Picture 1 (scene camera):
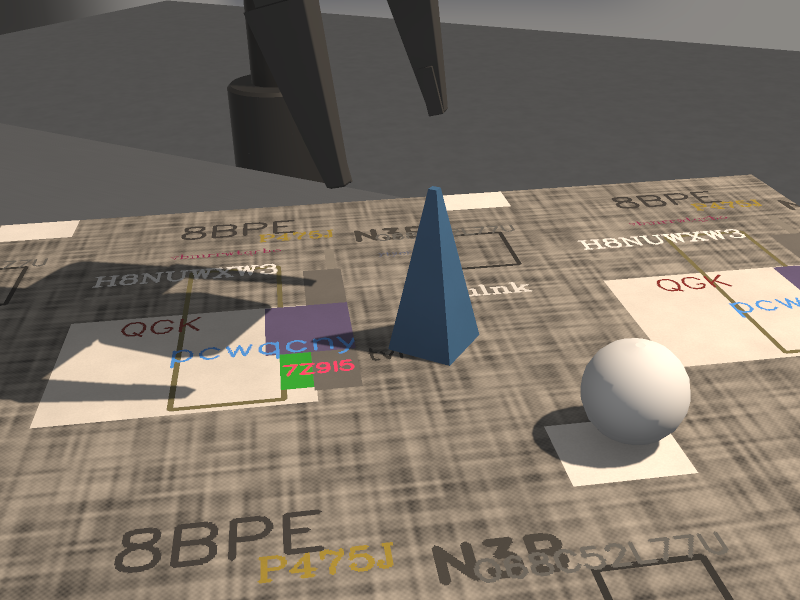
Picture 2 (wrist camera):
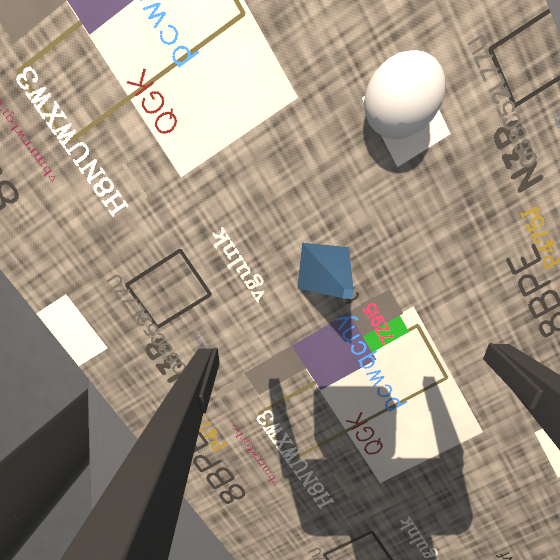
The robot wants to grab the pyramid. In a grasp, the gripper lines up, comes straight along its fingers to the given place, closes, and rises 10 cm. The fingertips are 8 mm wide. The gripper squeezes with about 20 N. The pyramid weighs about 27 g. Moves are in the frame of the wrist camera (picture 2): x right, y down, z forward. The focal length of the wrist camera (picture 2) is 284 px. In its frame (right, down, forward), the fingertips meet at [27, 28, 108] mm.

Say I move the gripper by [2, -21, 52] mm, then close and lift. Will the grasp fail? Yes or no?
No
